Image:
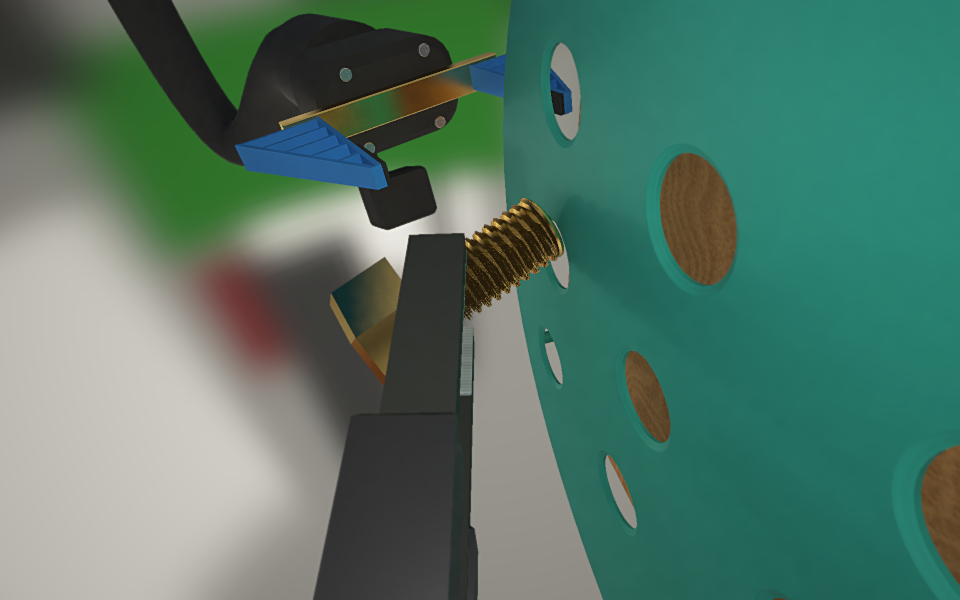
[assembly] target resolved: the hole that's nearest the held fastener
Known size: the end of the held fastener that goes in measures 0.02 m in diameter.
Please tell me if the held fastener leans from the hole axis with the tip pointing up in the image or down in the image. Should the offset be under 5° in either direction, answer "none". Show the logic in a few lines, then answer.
Tip at (543, 226)
50 mm back along its center line: (395, 330)
If it were straight, that would be at (366, 267)
The difference has a component of 67.3 px down in the image
At about 3.74 px/mm, that's 67.3 / 3.74 = 18.0 mm
Its back end leans asin(18.0 / 50) = 21° that way, so its tip points up in the image
So: Up

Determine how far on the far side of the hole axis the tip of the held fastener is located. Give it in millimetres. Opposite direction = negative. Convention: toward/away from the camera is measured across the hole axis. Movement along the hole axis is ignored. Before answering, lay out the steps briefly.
Tip at (543, 226), hole at (553, 255)
Gap along the axis ≈ 3.4 mm
Pushed straight in, it lands at (555, 223)
Its miss has a component of 8.5 px toward the camera
Scale that way ≈ 1.06 px/mm
Offset = 8.5 / 1.06 = 8.0 mm
So: -8.0

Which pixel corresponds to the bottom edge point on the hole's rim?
(561, 289)

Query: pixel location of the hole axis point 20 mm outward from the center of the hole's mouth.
(489, 270)

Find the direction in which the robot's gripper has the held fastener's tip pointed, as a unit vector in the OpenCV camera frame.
[0.81, -0.57, 0.11]

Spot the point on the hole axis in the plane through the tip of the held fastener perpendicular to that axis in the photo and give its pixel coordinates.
(542, 257)
